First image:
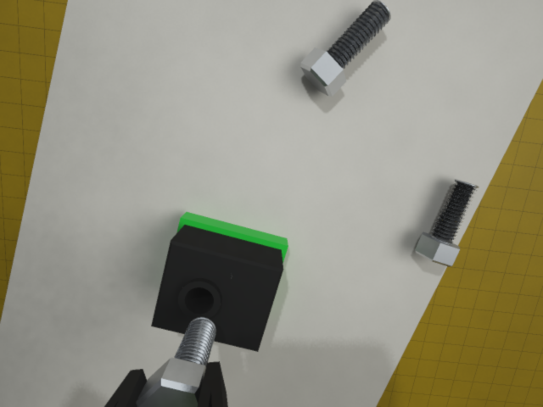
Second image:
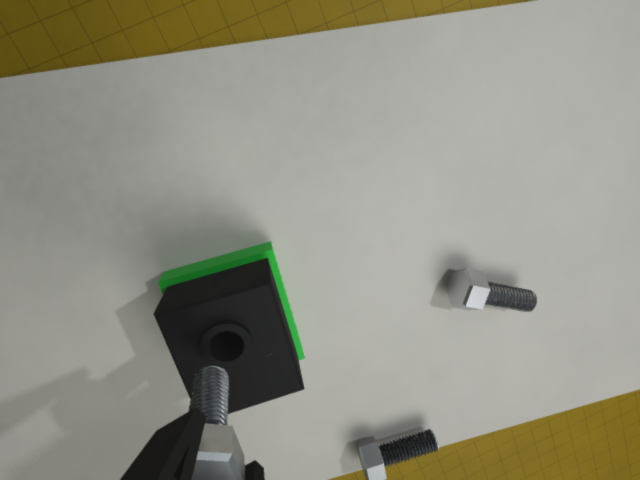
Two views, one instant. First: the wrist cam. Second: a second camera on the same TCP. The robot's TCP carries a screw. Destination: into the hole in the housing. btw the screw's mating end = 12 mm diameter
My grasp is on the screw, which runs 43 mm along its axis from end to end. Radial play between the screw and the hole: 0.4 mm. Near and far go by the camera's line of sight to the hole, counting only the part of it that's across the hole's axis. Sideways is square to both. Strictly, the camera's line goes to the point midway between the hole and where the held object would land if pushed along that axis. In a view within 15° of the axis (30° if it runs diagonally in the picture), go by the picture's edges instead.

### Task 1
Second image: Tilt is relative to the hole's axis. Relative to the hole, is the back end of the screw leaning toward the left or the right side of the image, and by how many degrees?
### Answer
Toward the right side, 2 degrees
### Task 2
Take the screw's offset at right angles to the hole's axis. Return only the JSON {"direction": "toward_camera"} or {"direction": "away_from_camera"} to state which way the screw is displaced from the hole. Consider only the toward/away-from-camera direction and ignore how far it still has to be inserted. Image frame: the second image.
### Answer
{"direction": "away_from_camera"}
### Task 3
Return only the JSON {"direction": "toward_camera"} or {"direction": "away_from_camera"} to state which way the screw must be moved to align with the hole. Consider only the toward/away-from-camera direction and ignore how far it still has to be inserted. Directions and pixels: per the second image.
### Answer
{"direction": "toward_camera"}
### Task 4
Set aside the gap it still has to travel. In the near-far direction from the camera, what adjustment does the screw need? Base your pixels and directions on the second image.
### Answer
Move it nearer the camera.
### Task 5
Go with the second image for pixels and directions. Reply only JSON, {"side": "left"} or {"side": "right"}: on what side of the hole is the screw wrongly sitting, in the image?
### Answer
{"side": "left"}
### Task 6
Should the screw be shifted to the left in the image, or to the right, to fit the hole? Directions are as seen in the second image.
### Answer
It should be shifted to the right.
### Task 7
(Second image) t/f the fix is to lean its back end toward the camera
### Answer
false
